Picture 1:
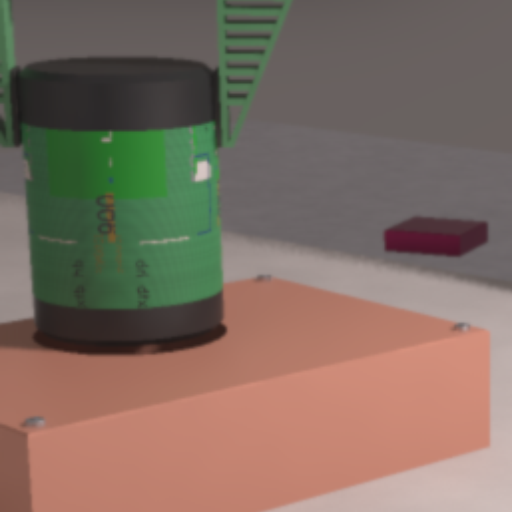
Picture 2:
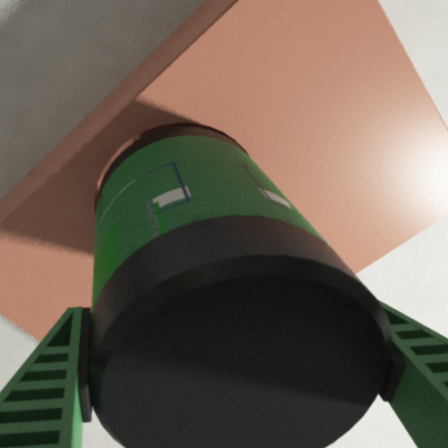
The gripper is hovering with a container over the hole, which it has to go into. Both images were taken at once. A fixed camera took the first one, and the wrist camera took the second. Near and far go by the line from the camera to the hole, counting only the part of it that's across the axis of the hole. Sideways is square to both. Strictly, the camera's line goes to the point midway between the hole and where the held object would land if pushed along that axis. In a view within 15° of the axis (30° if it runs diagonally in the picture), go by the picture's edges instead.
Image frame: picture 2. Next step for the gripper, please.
It's lined up and straight, so slide it straight in.
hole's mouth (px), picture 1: (130, 332)
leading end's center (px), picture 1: (130, 326)
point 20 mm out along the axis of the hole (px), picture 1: (127, 260)
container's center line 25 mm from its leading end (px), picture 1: (126, 235)
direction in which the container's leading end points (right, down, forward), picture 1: [-0.02, 0.96, 0.27]
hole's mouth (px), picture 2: (177, 205)
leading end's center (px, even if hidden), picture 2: (178, 206)
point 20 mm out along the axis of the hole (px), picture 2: (188, 237)
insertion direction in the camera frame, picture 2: [-0.05, -0.48, 0.87]
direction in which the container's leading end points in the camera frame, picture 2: [-0.04, -0.48, 0.88]
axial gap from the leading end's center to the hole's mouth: 1.5 mm
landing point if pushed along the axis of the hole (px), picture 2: (177, 203)
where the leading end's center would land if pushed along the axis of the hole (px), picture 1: (131, 332)
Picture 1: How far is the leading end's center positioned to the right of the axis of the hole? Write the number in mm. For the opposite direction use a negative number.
0.0
